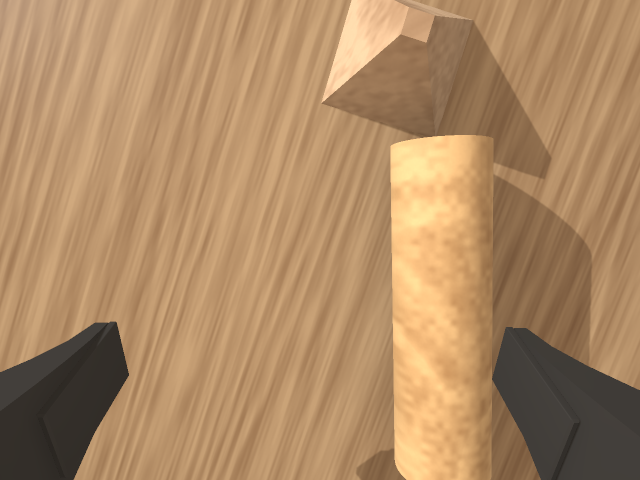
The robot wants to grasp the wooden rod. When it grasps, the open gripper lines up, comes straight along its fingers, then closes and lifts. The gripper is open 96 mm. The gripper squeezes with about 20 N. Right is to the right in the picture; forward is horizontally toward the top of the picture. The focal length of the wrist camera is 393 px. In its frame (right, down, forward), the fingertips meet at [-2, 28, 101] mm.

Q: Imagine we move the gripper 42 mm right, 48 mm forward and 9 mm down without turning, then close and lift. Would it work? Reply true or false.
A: false

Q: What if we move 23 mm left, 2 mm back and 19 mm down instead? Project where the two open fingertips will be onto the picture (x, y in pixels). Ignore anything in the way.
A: [79, 331] and [394, 335]

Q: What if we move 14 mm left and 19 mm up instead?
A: [10, 381] and [471, 386]

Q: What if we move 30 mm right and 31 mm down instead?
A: [259, 315] and [544, 319]
